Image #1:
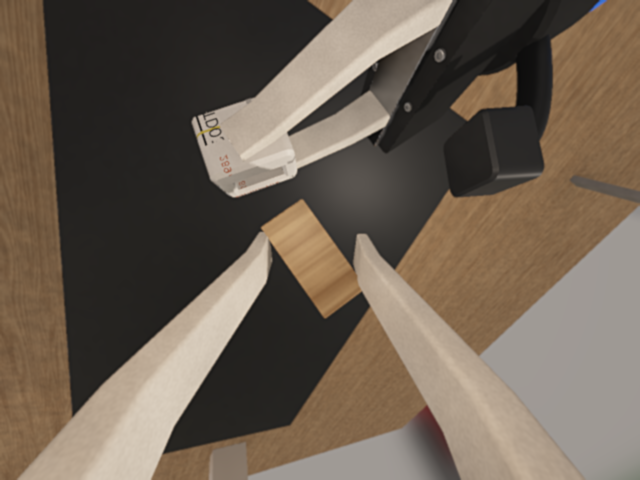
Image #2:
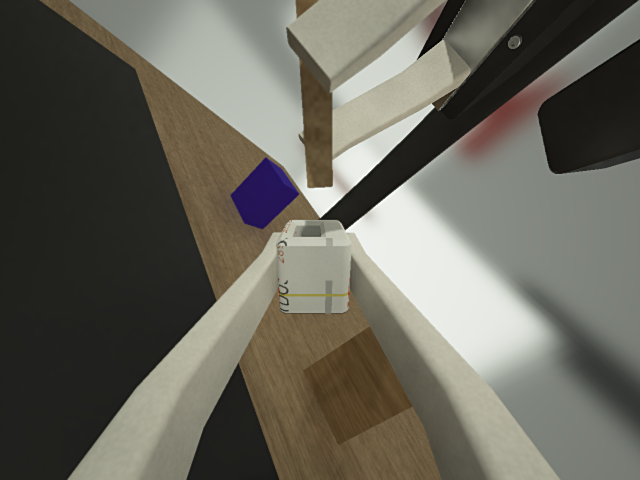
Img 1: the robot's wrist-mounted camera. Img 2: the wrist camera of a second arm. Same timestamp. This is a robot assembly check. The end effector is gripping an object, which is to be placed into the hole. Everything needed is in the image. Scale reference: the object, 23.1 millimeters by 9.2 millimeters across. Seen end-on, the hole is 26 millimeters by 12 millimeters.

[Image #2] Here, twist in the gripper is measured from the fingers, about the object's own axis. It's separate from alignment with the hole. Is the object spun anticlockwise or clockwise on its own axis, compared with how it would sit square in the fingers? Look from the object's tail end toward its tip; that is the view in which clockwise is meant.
Clockwise
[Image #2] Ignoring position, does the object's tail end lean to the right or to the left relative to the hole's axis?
Left
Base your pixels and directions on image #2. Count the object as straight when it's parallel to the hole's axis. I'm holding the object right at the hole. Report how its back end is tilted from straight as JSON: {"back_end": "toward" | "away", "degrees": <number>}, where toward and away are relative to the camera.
{"back_end": "toward", "degrees": 15.1}
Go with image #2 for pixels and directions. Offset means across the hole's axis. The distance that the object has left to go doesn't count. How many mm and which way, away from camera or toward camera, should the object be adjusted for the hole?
5.2 mm away from the camera.
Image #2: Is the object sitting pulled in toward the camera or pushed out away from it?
Pulled in toward the camera, 5.2 mm.
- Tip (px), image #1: (282, 214)
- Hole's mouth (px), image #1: (260, 180)
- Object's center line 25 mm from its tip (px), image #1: (312, 257)
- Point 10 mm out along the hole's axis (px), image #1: (266, 198)
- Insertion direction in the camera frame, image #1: [-0.35, -0.93, 0.12]
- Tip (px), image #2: (319, 178)
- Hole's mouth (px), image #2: (307, 227)
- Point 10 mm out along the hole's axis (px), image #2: (307, 206)
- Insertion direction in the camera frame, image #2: [0.00, 0.96, 0.28]
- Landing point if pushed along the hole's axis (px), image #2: (318, 230)
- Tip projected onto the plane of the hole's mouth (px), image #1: (267, 173)
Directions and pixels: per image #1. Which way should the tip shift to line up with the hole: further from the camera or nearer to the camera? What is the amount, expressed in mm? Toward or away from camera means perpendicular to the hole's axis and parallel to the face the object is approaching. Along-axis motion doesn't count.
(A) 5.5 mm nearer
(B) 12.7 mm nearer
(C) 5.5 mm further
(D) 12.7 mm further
C
